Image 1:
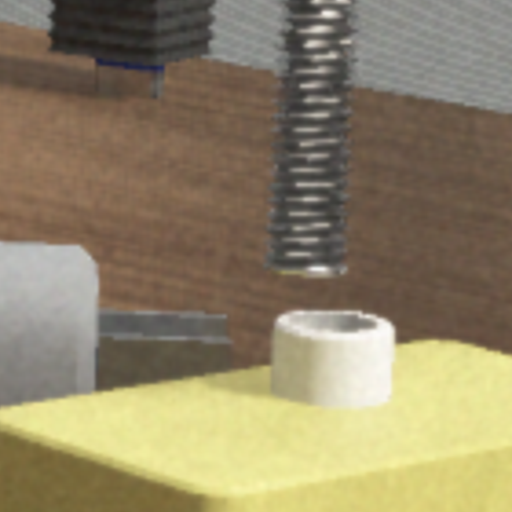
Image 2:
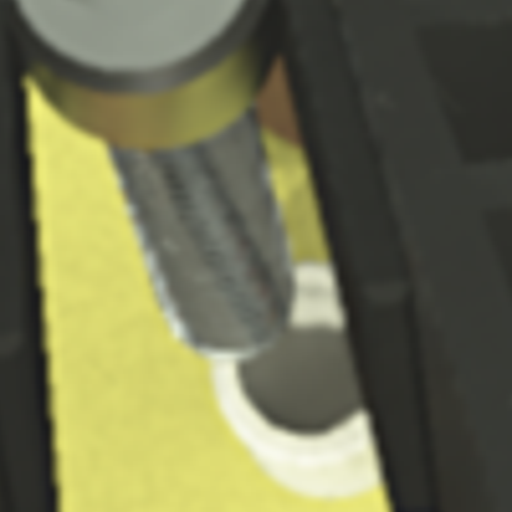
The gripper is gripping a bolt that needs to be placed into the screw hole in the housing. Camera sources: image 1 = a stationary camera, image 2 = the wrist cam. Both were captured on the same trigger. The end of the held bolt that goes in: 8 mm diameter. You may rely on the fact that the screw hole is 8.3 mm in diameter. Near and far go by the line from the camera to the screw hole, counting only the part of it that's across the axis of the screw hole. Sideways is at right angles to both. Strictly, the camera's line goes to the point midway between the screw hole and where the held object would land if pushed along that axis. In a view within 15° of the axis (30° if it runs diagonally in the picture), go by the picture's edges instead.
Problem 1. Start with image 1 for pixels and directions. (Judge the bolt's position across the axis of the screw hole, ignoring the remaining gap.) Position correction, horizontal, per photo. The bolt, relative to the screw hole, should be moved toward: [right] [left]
Right

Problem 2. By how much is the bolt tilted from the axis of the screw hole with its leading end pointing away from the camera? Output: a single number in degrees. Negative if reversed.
-6

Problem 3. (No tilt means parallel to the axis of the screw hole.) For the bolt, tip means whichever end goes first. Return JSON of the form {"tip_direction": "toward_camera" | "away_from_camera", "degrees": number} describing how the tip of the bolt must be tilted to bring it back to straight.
{"tip_direction": "away_from_camera", "degrees": 6}

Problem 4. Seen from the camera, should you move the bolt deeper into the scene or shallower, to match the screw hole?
Deeper

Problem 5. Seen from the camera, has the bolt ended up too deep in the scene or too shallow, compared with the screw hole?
Too shallow
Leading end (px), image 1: [305, 271]
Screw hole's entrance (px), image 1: [334, 322]
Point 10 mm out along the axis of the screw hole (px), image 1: [339, 215]
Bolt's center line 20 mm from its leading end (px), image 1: [316, 52]
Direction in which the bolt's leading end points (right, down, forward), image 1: [-0.05, 1.00, 0.08]
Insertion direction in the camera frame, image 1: [-0.04, 0.98, 0.18]
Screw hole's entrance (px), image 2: [306, 359]
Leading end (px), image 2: [227, 291]
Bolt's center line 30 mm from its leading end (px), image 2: [162, 63]
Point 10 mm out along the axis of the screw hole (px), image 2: [272, 300]
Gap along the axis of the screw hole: 5.2 mm
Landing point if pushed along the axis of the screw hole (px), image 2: [246, 321]
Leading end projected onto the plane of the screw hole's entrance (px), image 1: [302, 327]

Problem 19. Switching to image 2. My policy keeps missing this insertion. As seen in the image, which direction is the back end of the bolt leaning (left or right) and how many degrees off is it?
Right, 6 degrees

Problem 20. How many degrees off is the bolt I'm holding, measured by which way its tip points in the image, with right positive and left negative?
-6°

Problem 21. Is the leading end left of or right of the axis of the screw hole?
Left

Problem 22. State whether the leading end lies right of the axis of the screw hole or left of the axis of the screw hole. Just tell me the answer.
Left
